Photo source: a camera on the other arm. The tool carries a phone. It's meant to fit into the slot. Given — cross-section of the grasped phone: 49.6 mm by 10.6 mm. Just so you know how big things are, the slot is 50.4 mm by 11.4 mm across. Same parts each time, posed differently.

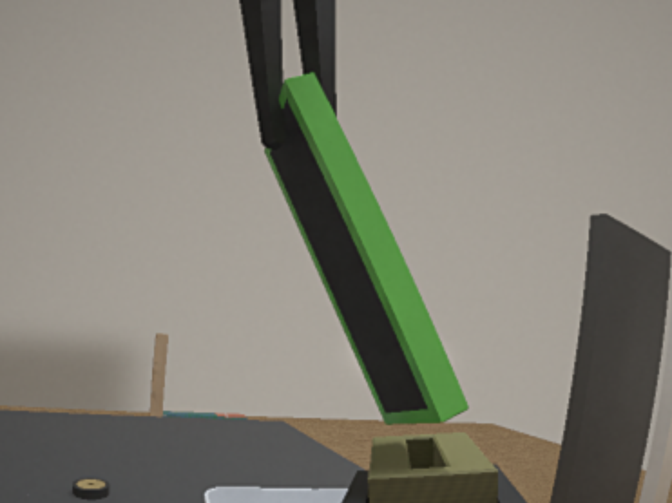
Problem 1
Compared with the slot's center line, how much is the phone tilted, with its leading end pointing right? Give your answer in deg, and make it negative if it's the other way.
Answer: 21
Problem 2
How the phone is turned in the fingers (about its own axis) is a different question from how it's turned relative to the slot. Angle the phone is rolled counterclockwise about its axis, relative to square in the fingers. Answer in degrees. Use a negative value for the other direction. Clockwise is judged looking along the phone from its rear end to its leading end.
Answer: -27

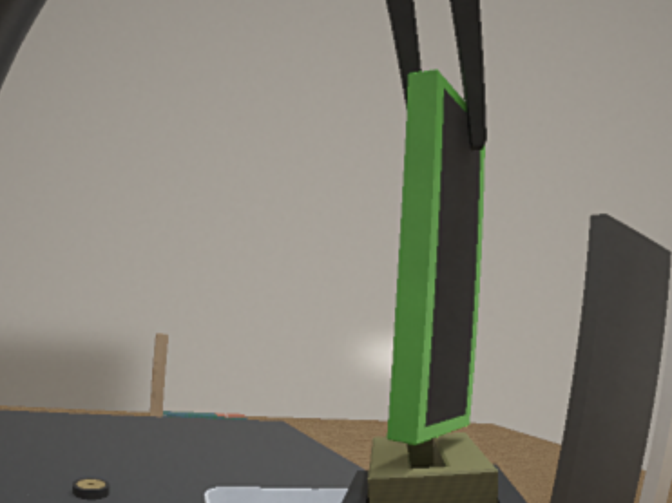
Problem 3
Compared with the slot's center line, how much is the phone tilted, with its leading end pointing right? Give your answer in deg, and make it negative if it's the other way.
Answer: -7
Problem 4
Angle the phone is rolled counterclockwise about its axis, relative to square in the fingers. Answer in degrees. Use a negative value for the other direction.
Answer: -26

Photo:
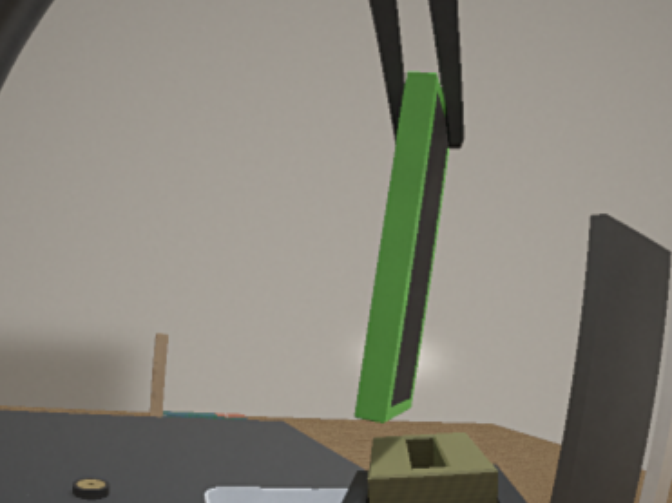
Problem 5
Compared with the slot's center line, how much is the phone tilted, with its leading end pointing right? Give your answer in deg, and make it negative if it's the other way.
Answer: -12
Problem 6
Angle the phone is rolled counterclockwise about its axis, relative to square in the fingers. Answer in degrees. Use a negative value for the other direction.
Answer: -13

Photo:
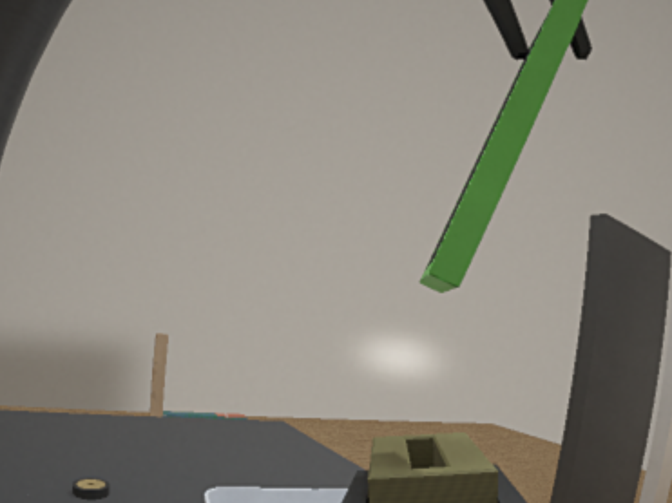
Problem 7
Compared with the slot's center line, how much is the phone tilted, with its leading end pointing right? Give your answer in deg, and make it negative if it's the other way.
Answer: -28
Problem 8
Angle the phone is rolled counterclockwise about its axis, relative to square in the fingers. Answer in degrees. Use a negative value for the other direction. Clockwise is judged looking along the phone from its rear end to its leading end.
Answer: -1

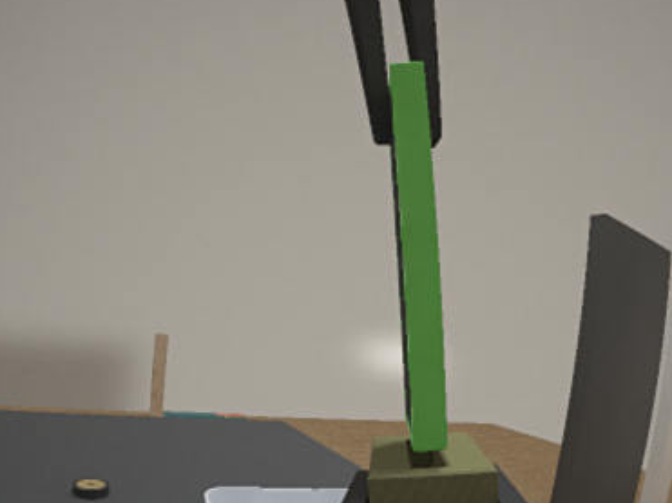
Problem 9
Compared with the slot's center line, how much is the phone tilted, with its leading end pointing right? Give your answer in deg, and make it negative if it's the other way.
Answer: 0
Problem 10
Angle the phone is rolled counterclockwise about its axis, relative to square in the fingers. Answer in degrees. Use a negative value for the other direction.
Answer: -13
